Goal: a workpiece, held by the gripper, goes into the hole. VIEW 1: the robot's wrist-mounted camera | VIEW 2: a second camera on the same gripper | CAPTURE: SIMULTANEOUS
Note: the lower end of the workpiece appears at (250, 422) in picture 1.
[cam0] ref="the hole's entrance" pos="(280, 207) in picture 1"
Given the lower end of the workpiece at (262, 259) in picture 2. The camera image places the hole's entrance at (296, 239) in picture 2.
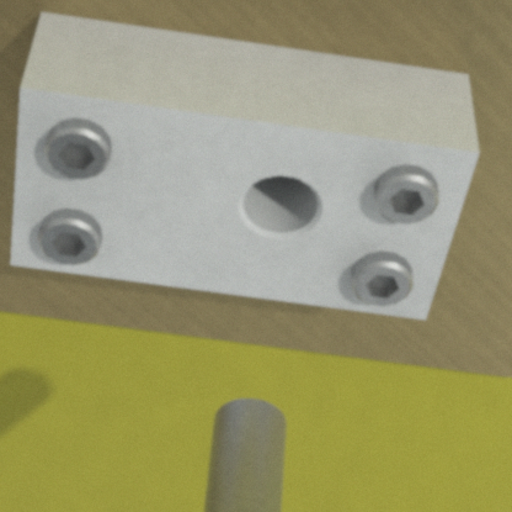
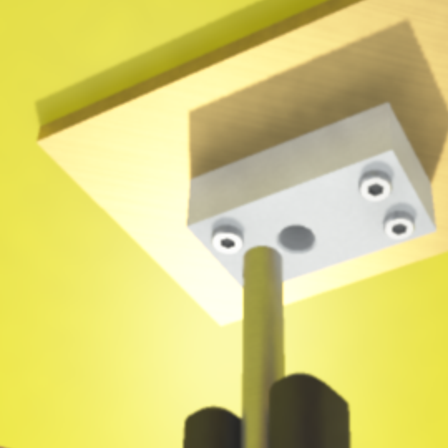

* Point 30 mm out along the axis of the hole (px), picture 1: (272, 467)
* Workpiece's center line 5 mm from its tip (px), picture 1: (246, 467)
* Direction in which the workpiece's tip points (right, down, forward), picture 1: [0.06, -0.63, 0.77]
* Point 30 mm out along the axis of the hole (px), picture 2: (297, 372)
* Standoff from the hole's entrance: 15.1 mm
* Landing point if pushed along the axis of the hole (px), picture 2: (264, 193)
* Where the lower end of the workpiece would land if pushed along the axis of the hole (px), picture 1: (256, 303)

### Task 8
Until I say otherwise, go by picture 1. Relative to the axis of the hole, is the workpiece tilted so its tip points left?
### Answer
No

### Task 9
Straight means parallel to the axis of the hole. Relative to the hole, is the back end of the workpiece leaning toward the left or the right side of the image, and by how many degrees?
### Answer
Toward the left side, 2 degrees

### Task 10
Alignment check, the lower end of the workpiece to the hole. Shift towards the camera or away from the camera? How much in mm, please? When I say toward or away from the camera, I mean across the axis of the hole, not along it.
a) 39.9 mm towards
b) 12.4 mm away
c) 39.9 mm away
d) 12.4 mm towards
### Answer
d

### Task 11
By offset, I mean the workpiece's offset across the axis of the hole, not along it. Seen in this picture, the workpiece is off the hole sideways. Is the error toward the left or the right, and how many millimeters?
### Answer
Toward the left, 1.9 mm

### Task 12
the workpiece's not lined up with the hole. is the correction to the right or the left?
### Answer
to the right

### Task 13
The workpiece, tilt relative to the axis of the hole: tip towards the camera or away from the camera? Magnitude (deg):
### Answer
0°
